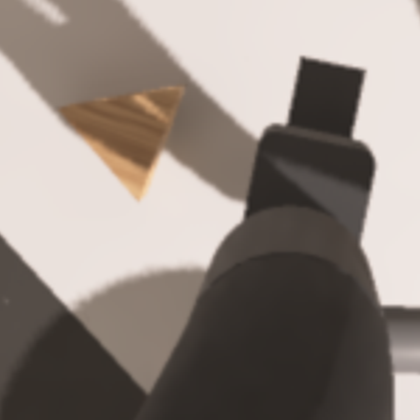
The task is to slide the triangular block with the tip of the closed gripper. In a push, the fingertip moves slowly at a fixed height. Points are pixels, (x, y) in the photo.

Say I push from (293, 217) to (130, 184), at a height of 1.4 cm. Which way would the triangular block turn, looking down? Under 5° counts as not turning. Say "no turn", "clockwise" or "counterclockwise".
clockwise
